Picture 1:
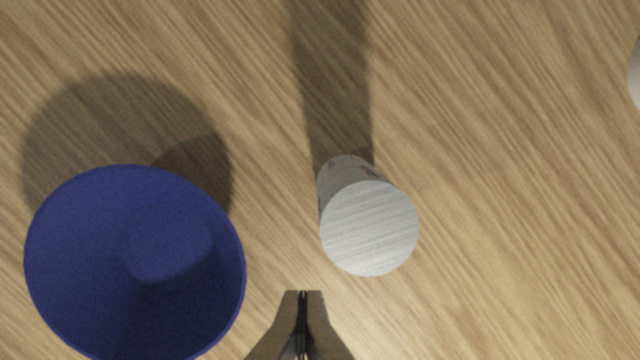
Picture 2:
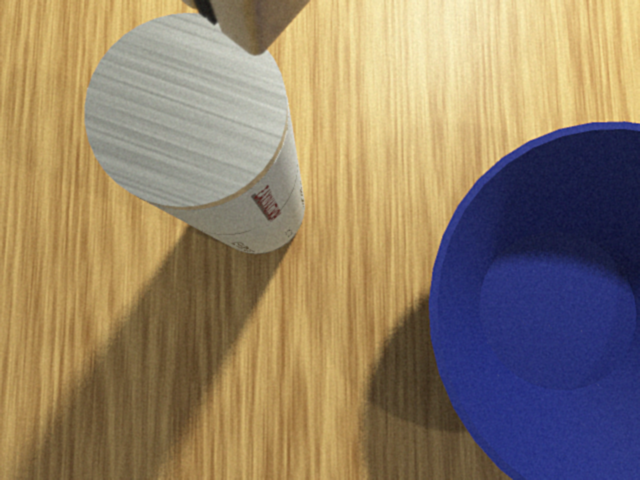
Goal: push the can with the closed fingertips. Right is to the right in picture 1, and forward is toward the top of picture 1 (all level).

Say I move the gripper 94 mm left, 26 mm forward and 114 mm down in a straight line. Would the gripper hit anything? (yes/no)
no
